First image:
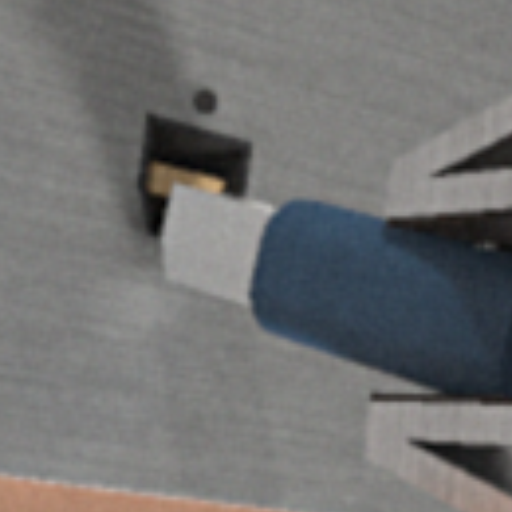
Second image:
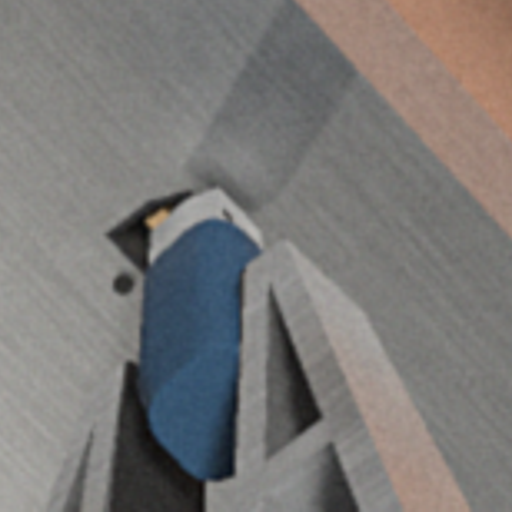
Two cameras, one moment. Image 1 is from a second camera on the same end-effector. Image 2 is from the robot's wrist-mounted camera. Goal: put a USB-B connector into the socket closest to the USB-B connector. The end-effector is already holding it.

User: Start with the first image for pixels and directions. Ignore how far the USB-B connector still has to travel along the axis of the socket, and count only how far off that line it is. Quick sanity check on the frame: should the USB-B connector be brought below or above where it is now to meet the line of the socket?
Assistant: Above
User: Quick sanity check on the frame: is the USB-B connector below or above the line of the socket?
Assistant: Below
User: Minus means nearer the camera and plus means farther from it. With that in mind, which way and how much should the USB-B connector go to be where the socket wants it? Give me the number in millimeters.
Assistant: +1 mm
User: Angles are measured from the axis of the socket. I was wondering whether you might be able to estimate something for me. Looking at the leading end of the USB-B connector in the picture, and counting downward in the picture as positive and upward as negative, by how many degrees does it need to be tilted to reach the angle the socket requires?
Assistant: +13°
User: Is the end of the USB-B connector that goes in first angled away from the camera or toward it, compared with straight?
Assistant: toward
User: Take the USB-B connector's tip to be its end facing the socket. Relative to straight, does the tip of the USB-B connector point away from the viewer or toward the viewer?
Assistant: toward
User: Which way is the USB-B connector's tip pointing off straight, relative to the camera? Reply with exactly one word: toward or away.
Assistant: toward
